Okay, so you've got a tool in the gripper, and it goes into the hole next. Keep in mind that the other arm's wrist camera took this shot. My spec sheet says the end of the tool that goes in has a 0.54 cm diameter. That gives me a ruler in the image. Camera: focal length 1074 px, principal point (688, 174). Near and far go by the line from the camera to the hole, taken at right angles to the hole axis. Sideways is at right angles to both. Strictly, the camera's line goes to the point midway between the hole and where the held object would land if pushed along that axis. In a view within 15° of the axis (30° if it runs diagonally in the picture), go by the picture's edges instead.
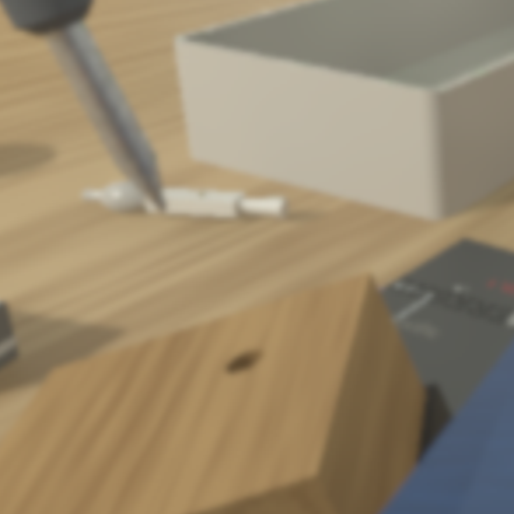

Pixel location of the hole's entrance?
(244, 361)

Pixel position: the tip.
(164, 211)

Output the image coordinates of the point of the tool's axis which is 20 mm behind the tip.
(95, 86)

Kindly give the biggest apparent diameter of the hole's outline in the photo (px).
43

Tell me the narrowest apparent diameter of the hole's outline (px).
16

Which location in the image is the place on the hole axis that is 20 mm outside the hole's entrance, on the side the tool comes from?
(186, 252)

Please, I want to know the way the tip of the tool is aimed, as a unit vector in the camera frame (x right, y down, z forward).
[0.29, 0.88, 0.38]

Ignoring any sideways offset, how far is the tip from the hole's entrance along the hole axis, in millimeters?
27.1 mm

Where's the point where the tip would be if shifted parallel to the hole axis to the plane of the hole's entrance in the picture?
(244, 361)

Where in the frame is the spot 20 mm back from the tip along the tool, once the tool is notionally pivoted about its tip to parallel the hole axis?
(97, 86)

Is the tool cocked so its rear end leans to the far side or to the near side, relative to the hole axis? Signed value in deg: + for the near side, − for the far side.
-2

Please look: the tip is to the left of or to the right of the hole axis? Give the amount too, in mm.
0.0 mm

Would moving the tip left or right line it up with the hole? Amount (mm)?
0.0 mm
